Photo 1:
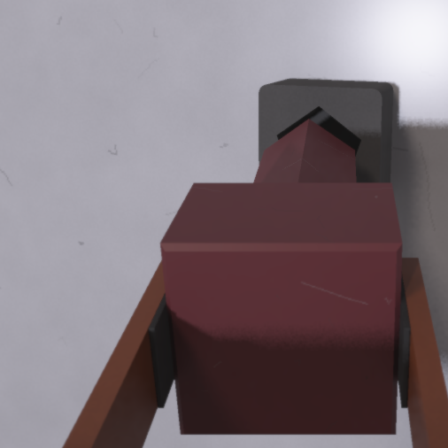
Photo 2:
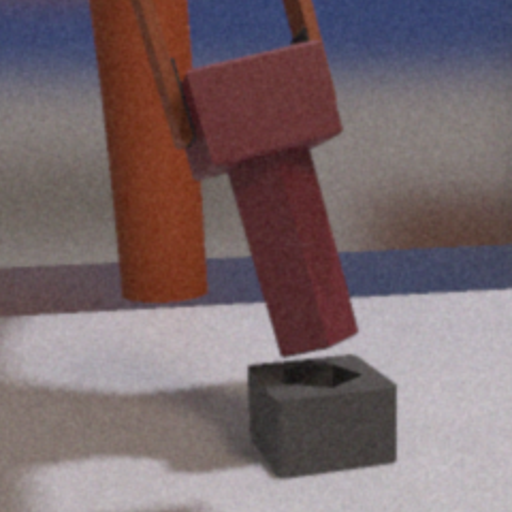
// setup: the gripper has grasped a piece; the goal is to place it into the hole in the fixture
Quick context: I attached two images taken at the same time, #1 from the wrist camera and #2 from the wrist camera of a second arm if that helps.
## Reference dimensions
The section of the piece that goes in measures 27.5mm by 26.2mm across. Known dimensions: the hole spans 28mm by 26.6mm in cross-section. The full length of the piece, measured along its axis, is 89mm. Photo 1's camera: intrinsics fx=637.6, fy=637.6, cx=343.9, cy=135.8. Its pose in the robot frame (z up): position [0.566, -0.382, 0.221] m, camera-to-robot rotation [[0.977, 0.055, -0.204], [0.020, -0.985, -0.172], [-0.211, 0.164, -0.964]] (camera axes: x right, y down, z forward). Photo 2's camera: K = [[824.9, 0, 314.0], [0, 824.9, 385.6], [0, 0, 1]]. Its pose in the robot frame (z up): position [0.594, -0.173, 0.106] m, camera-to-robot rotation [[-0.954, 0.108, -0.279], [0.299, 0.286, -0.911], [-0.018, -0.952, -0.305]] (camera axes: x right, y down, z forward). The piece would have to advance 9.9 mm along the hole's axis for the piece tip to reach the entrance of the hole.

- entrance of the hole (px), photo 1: (318, 151)
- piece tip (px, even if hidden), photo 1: (310, 162)
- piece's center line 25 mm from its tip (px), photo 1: (305, 196)
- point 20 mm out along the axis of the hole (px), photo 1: (301, 164)
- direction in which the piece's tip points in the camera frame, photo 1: [0.00, -0.33, 0.94]
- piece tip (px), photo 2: (317, 345)
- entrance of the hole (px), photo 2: (318, 375)
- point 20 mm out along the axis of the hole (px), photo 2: (317, 316)
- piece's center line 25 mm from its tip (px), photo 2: (296, 271)
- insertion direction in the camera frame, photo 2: [0.02, 0.95, 0.30]
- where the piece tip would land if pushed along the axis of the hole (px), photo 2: (317, 374)
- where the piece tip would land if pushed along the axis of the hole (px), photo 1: (318, 156)
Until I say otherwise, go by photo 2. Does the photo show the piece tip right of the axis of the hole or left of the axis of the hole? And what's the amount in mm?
0.5 mm left
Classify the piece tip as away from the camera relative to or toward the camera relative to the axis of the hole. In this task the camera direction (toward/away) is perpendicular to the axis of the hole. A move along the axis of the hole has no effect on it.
away
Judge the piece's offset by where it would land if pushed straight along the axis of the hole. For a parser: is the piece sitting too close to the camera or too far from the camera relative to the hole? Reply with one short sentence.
It is too far from the camera.
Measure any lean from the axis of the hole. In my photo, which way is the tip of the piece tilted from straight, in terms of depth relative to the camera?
Toward the camera
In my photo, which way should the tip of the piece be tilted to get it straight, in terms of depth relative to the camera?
Away from the camera
